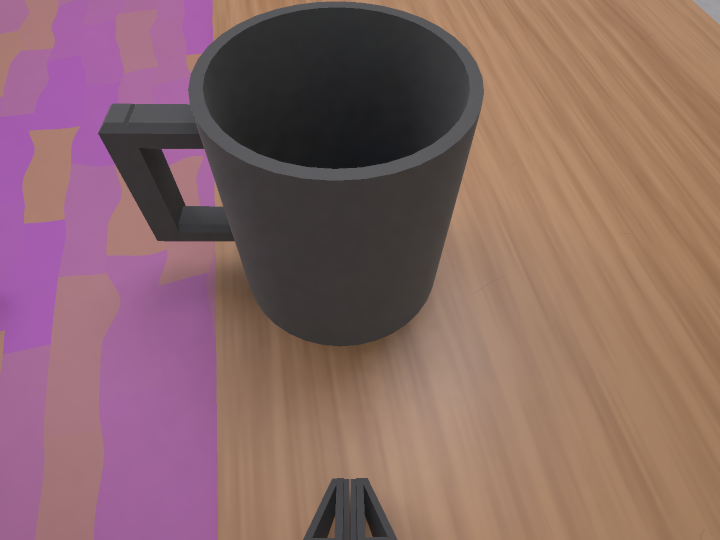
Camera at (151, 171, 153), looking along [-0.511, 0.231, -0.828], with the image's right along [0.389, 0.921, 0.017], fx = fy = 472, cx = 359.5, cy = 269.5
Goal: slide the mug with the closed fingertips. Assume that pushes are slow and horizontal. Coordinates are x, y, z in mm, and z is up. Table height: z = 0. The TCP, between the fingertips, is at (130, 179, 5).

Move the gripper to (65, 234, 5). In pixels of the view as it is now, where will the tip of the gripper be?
(417, 262)

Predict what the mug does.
It slides, and turns counterclockwise by about 30° (seen from above).

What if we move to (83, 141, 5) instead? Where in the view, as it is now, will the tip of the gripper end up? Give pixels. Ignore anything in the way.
(183, 393)
